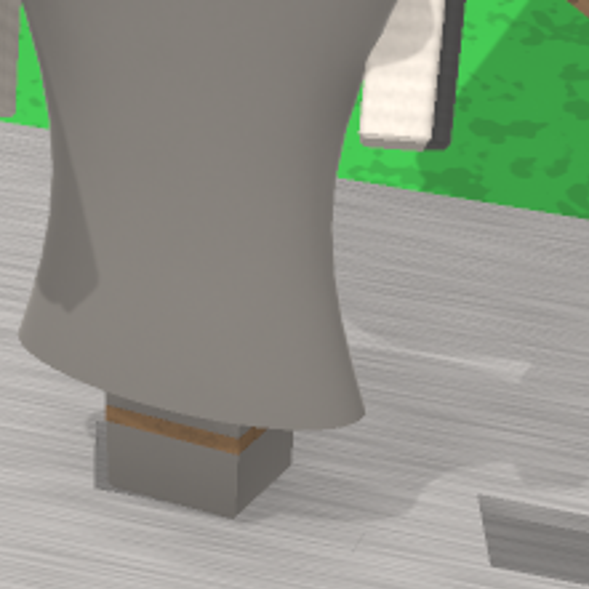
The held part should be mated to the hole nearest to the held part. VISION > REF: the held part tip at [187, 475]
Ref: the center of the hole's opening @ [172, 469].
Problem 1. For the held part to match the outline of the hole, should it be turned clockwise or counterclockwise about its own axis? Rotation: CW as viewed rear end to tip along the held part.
Counterclockwise

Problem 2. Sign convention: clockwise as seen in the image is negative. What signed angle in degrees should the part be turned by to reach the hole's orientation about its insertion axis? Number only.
5

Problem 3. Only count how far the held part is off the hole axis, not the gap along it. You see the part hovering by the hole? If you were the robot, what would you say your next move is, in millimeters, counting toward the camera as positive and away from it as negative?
-2 mm

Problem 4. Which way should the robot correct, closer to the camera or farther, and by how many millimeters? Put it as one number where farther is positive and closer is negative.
+2 mm

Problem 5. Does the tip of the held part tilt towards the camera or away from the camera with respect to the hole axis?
Towards

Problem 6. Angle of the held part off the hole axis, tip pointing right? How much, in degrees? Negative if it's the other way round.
-1

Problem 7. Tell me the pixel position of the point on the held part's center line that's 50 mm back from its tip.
[190, 177]

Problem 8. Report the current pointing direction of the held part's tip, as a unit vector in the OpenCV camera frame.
[-0.04, 0.67, 0.75]

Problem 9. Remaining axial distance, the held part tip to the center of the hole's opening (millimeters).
1 mm

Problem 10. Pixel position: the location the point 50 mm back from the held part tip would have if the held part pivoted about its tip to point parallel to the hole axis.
[183, 188]

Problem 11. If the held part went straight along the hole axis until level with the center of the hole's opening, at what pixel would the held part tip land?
[187, 480]
